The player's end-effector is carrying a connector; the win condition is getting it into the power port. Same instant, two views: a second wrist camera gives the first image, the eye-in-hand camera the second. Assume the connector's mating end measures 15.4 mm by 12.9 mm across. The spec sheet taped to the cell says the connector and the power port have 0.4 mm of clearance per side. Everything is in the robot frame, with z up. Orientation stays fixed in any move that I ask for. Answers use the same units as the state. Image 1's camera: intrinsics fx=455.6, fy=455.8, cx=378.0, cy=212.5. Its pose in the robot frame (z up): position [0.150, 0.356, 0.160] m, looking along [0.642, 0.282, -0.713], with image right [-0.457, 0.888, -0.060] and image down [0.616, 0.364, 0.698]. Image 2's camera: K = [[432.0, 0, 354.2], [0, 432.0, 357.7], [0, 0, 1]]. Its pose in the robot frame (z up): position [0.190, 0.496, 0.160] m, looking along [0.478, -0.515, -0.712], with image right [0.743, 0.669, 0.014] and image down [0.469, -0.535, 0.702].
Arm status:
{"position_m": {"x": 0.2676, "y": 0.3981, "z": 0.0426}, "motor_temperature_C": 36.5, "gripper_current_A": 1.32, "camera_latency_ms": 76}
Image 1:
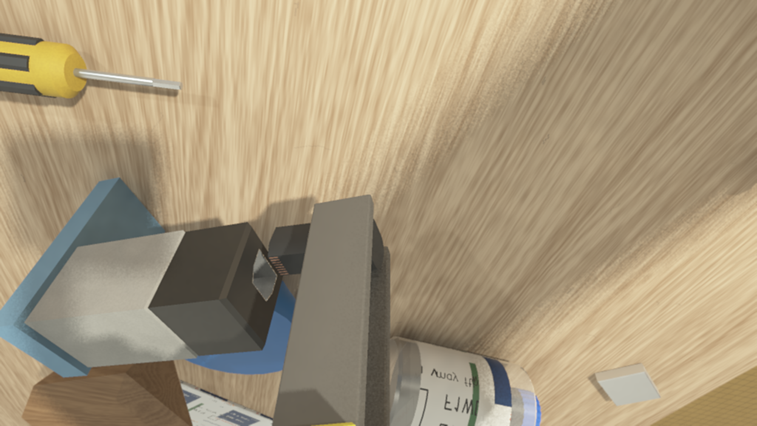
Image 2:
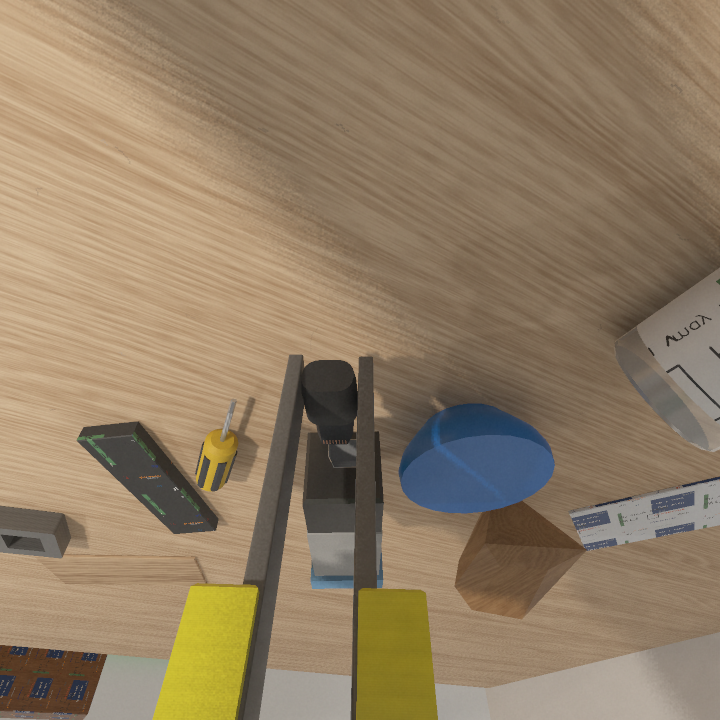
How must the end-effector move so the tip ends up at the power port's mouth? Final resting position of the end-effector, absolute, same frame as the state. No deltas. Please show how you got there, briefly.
Now at {"x": 0.2676, "y": 0.3981, "z": 0.0426}
Move by {"x": 0.0083, "y": -0.0018, "z": 0.0065}
x: 0.2676 + 0.0083 = 0.2759
y: 0.3981 - 0.0018 = 0.3963
z: 0.0426 + 0.0065 = 0.0491
Answer: {"x": 0.2759, "y": 0.3963, "z": 0.0491}
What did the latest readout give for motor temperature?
36.5 C
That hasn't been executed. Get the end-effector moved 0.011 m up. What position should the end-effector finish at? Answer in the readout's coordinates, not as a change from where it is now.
{"x": 0.2676, "y": 0.3981, "z": 0.0536}
